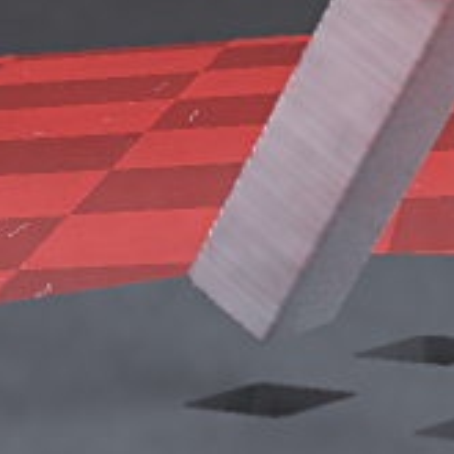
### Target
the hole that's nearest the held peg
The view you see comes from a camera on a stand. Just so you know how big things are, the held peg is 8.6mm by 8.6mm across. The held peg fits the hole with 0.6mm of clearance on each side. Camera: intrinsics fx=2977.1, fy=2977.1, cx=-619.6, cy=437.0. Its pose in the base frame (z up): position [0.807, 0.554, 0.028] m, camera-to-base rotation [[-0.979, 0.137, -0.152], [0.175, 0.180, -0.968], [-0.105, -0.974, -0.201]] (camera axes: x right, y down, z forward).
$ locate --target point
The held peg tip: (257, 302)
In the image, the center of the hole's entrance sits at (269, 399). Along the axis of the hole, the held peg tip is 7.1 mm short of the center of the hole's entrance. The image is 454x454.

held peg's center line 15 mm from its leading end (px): (343, 145)
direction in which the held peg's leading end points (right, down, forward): [-0.24, 0.74, 0.63]
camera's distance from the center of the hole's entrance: 23.7 cm
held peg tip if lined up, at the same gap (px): (265, 308)
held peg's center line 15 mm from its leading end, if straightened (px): (248, 107)
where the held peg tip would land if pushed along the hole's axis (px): (261, 392)

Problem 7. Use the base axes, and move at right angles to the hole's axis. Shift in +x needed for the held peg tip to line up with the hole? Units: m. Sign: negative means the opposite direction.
0.0007

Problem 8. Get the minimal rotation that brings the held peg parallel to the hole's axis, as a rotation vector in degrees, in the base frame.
[32, 14, 0]

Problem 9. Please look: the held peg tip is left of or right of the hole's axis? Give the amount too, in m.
0.0006 m left

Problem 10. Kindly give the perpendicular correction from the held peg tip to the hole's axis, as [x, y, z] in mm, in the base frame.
[0.7, 2.7, 0.0]

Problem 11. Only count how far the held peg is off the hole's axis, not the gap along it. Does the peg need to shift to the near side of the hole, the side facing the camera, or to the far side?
near

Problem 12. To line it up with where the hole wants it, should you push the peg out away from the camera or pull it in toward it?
Pull in

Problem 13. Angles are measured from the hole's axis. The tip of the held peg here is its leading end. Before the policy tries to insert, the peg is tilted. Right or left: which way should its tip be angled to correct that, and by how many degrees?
Right, 26.0 degrees

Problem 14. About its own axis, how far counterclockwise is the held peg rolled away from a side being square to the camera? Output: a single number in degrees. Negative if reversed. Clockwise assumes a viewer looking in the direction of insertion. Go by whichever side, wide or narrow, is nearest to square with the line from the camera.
-26.3

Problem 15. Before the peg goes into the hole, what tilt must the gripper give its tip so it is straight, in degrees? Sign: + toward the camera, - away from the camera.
+23.9°

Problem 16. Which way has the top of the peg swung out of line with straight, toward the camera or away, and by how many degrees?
Toward the camera, 23.9°
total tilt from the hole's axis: 34.8 degrees
